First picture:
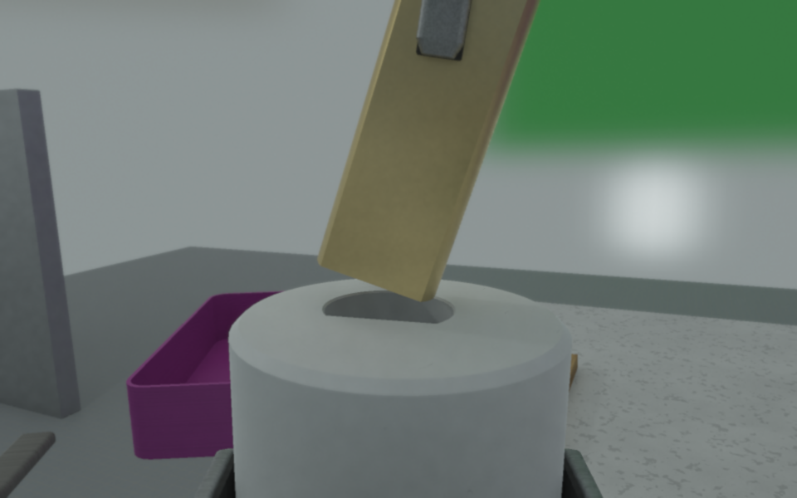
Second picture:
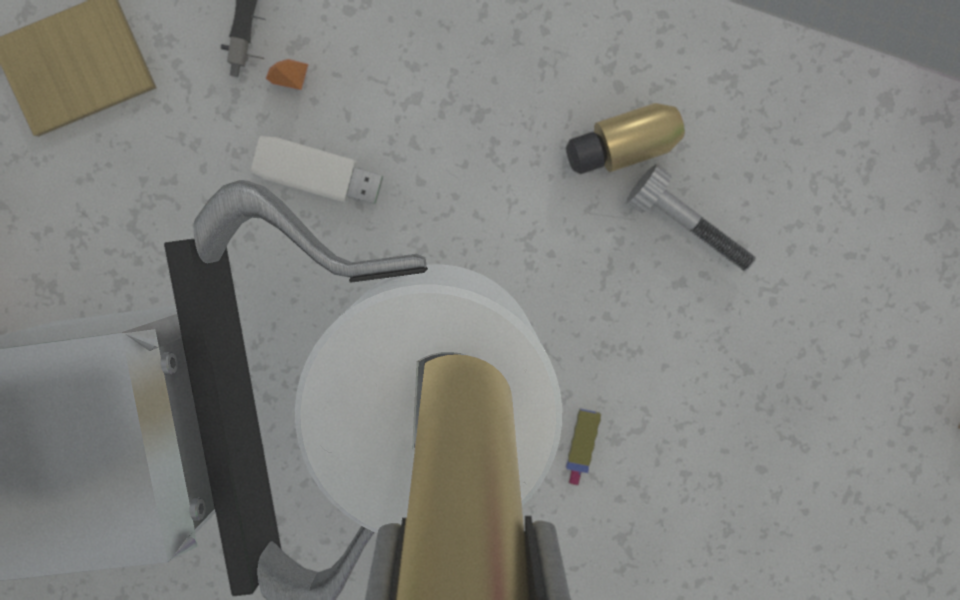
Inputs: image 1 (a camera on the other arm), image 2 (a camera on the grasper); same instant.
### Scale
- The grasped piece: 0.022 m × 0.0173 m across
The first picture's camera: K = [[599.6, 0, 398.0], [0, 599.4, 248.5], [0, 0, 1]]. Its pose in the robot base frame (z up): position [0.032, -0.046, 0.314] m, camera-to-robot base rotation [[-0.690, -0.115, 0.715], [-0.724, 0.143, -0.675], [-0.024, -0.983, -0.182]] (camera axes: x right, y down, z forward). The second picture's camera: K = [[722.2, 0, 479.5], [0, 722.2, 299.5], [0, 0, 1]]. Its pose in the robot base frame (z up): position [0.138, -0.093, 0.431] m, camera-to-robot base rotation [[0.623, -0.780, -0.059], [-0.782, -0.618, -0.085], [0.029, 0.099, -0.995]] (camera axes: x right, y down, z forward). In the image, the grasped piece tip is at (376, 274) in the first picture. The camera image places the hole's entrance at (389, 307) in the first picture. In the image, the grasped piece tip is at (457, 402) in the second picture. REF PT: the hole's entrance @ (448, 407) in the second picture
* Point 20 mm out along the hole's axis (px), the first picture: (390, 194)
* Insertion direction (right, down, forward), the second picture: [-0.02, -0.14, 0.99]
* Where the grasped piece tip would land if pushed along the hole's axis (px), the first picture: (376, 303)
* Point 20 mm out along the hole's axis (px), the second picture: (445, 438)

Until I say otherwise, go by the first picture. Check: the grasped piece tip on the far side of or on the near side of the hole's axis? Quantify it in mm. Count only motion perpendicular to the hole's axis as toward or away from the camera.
Far side, 2 mm

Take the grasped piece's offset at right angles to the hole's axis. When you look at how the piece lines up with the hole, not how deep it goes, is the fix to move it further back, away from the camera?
No

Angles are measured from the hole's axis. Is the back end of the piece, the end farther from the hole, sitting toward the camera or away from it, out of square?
Toward the camera

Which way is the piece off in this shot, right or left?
It's off to the left.

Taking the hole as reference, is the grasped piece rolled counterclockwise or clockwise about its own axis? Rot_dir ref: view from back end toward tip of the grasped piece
Counterclockwise
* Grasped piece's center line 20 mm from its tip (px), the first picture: (412, 167)
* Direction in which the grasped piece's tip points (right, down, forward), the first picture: [-0.31, 0.92, 0.24]
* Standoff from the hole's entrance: 5 mm

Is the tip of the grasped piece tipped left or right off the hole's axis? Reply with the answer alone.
Left
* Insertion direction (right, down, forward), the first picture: [-0.01, 0.98, 0.19]
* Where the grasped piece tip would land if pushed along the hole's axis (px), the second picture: (457, 395)
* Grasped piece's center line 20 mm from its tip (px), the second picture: (455, 466)
